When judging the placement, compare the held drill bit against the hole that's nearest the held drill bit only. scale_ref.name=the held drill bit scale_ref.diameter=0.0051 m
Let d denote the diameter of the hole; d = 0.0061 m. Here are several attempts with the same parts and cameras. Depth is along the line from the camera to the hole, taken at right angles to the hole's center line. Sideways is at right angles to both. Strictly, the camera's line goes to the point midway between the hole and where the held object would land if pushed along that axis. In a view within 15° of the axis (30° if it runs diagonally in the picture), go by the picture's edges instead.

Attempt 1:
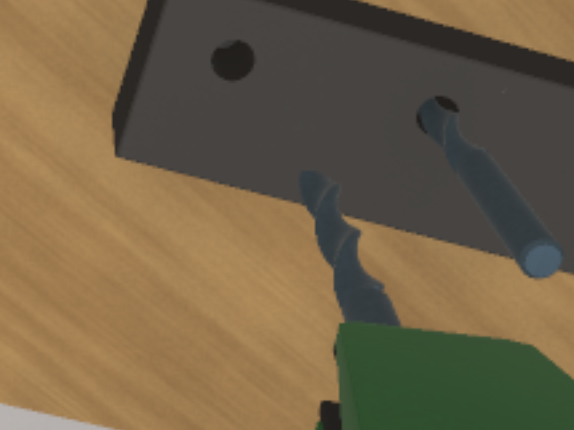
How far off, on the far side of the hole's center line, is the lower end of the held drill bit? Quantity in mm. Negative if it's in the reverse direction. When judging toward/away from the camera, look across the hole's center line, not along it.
10

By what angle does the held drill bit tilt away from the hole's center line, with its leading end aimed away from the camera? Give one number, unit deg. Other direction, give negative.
2

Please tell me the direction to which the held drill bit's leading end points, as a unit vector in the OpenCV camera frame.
[0.00, -0.37, 0.93]

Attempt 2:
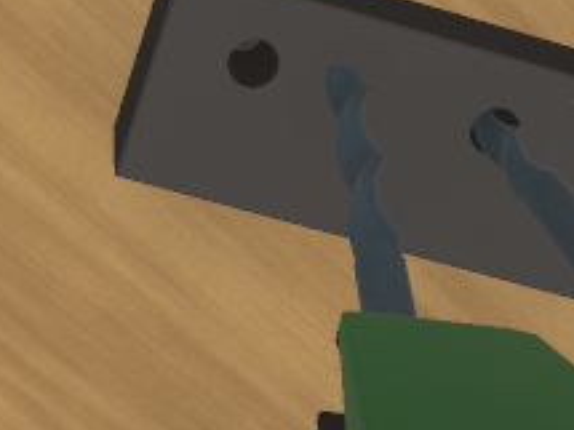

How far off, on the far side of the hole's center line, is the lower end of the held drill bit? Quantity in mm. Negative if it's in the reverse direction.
6

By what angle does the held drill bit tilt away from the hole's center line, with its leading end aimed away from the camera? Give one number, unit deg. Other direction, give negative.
-14

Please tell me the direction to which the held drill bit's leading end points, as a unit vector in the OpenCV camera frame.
[0.04, -0.62, 0.78]

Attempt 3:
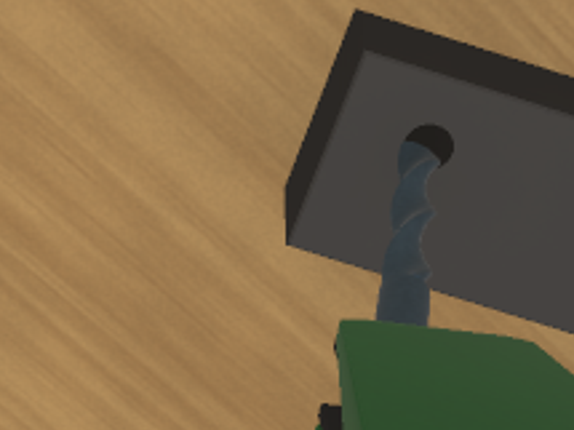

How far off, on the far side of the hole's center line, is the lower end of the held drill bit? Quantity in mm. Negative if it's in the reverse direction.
0

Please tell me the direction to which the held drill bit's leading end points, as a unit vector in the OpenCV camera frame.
[0.26, -0.43, 0.86]

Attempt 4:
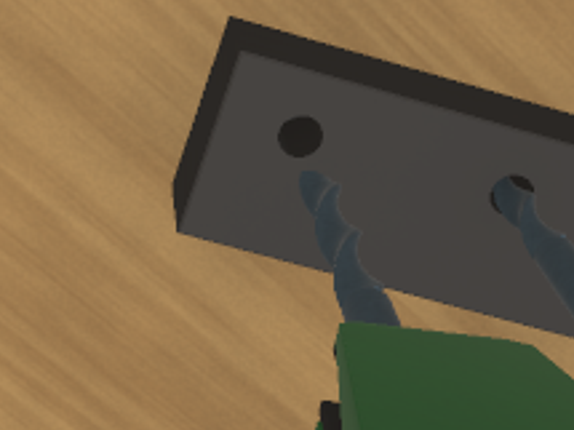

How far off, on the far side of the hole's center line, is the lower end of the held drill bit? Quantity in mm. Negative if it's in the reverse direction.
0

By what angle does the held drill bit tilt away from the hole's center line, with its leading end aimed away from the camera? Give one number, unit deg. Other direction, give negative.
0

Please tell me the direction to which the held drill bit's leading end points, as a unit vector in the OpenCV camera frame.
[0.00, -0.37, 0.93]

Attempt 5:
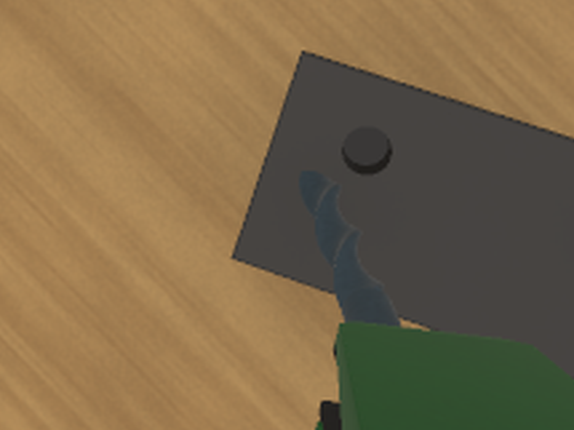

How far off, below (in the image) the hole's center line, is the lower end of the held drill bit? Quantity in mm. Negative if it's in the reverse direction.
4

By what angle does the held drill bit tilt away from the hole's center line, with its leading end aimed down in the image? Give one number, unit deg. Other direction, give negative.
-18

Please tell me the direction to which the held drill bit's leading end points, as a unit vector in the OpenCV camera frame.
[0.00, -0.37, 0.93]

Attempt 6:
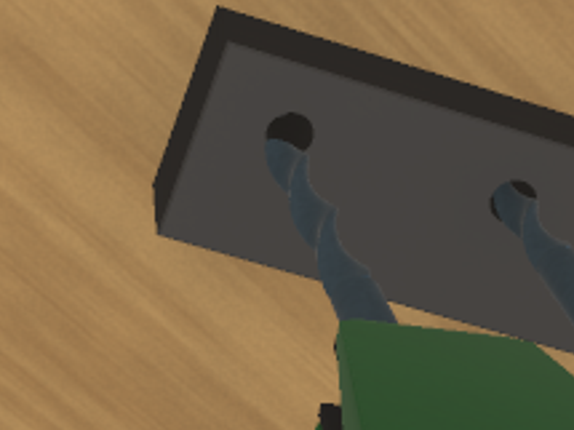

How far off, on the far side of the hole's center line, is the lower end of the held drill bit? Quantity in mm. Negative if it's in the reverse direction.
-1

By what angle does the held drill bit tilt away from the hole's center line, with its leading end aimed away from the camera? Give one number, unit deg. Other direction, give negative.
-7

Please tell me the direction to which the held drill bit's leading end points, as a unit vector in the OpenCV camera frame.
[-0.10, -0.45, 0.89]

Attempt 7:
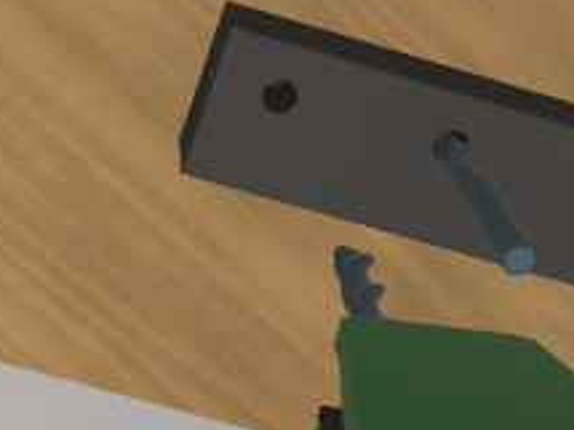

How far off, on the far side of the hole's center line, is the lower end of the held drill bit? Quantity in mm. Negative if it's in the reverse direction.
2

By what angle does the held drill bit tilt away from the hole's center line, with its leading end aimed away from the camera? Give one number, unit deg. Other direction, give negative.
12

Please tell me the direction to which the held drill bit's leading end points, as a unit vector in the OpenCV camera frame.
[0.11, -0.17, 0.98]

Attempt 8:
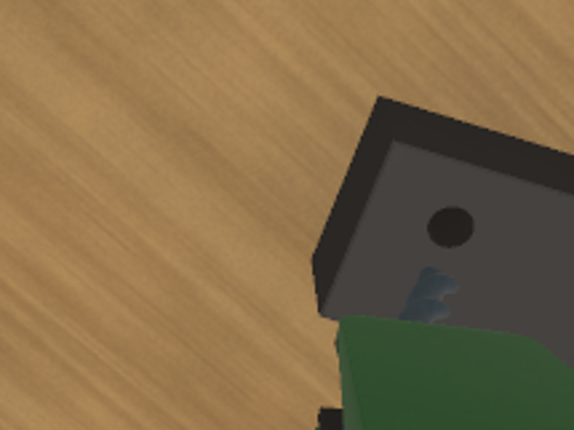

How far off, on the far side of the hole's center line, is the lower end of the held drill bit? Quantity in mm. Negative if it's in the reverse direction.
0

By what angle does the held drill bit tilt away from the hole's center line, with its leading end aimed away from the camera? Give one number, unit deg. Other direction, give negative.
20

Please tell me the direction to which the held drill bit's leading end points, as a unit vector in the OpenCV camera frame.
[0.34, -0.11, 0.93]
